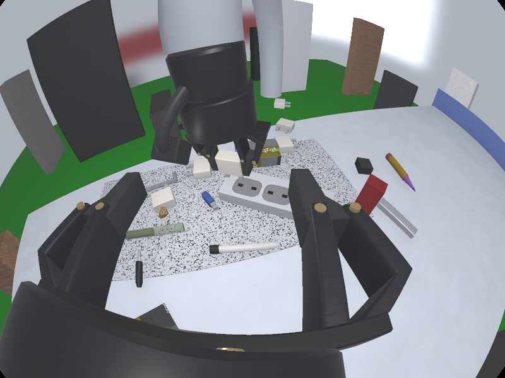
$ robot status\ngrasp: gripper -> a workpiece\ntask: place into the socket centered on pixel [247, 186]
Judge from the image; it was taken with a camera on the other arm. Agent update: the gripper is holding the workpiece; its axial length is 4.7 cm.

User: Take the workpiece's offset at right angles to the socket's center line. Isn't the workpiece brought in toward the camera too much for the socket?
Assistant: No
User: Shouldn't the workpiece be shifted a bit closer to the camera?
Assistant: Yes
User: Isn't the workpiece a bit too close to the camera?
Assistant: No
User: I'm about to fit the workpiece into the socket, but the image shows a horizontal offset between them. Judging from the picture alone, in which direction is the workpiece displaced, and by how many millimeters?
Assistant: Left, 18 mm.
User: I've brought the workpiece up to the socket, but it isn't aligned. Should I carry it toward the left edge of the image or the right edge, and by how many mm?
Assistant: The right edge, 18 mm
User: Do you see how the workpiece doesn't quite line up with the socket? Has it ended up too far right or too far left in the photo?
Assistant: It's ended up too far left.
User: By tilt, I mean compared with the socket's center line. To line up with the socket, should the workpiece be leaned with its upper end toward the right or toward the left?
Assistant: Its upper end should be leaned toward the right.
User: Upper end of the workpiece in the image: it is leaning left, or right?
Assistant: left
